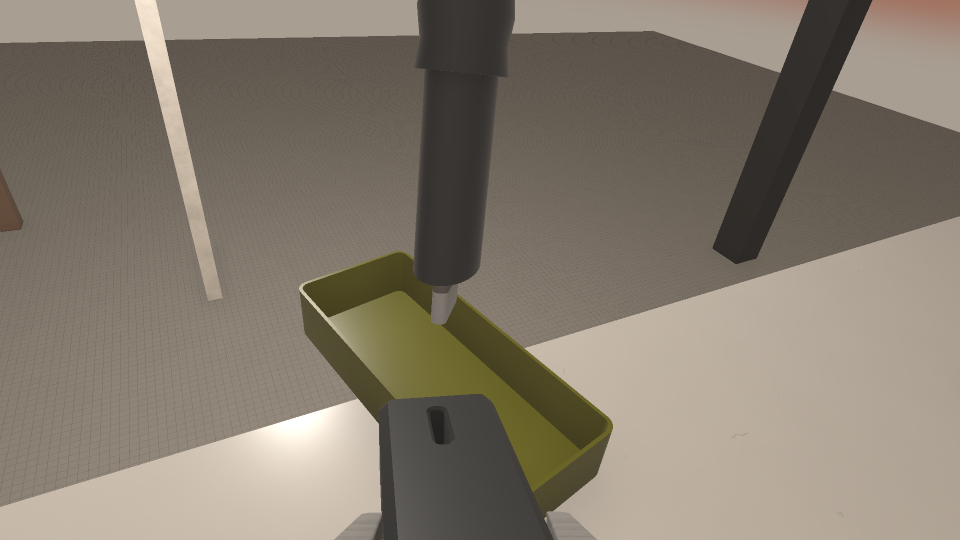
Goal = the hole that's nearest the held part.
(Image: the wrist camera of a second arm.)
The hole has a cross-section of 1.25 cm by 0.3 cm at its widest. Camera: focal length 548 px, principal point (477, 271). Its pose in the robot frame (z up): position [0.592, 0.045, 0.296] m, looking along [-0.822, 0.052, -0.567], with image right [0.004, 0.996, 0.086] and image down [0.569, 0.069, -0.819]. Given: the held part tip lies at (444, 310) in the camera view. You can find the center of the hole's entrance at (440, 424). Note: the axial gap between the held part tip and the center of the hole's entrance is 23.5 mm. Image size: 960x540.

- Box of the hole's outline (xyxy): [428, 407, 452, 443]
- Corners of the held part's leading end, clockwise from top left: (443, 297), (457, 299), (444, 325), (429, 323)
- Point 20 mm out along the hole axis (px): (441, 324)
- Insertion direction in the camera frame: [-0.03, 0.96, 0.27]
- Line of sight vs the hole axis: 59°
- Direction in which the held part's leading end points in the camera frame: [-0.09, 0.94, 0.33]
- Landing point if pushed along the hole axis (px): (442, 432)
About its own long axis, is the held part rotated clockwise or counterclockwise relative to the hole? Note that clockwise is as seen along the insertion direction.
Clockwise
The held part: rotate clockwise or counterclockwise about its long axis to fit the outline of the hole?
Counterclockwise
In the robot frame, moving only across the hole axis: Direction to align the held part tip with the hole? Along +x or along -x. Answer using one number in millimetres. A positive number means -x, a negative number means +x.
+2.6
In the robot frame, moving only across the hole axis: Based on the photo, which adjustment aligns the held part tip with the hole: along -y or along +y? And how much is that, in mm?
-y, 0.5 mm
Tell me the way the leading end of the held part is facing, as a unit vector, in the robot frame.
[0.26, -0.01, -0.97]
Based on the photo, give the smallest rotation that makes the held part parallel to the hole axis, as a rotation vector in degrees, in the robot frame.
[3, -4, 1]
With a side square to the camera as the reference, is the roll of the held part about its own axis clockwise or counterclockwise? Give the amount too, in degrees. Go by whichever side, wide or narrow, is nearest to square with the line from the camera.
Clockwise, 10°
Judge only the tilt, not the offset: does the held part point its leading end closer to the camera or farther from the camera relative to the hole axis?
Farther
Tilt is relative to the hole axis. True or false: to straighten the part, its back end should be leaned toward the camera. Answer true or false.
false
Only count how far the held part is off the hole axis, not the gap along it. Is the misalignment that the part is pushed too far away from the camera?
No
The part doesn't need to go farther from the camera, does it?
Yes, it does.
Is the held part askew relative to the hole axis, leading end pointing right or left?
Left
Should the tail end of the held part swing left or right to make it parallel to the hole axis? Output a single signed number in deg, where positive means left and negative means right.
+3
